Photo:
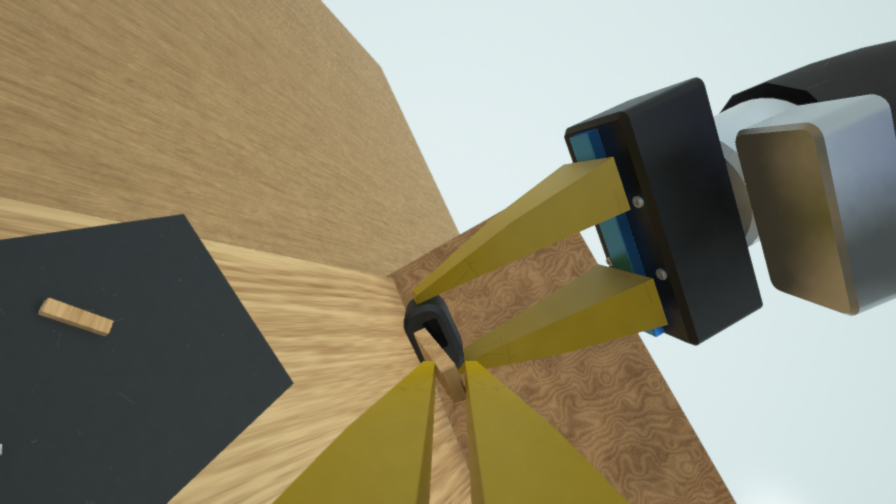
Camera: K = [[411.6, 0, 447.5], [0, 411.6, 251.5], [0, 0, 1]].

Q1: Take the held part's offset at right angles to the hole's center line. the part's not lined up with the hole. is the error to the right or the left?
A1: to the left

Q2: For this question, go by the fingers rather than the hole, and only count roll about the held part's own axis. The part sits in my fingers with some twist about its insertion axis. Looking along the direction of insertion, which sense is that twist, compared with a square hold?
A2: Counterclockwise

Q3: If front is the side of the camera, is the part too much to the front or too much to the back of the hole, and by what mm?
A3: Too much to the back, 1.6 mm.

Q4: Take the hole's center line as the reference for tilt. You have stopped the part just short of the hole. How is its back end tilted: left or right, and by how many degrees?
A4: Right, 13.4°

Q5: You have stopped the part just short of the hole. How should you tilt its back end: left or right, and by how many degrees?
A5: Left, 13.4°

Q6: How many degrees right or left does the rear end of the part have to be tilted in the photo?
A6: 13.4° left.

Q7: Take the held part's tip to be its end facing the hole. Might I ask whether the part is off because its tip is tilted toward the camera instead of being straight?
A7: No

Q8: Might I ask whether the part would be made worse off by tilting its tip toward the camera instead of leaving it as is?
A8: No
